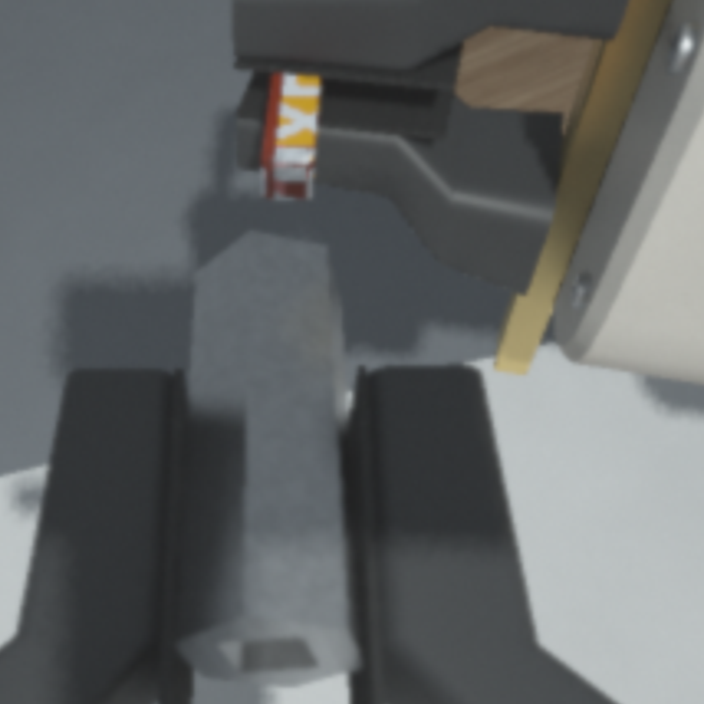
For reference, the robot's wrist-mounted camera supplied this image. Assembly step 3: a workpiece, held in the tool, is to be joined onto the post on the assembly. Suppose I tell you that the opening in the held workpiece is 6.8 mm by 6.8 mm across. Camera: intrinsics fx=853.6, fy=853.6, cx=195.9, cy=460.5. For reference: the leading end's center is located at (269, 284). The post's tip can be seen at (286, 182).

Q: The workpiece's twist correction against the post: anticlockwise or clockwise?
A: The twist correction is clockwise.

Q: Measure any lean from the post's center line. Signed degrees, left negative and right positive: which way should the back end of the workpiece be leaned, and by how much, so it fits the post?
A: -5°

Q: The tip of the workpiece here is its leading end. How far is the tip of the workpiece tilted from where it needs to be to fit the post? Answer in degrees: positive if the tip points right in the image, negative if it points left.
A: -5°

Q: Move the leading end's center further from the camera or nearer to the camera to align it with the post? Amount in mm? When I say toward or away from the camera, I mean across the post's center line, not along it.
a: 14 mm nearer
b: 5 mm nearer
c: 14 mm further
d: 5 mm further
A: d

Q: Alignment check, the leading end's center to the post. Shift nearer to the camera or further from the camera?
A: further

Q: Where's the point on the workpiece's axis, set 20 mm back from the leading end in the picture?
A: (269, 441)

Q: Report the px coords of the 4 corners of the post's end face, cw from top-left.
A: (265, 163), (308, 164), (307, 199), (265, 198)

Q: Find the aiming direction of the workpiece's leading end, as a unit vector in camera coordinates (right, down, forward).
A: [0.05, -0.83, 0.55]

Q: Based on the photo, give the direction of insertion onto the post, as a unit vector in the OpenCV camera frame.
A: [0.13, -0.83, 0.54]

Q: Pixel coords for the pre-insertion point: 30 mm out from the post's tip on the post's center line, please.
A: (266, 369)

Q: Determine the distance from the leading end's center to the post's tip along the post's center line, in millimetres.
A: 22

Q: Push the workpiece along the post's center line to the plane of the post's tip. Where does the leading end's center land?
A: (284, 148)

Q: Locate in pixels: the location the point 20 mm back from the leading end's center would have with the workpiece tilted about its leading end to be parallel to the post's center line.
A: (252, 440)
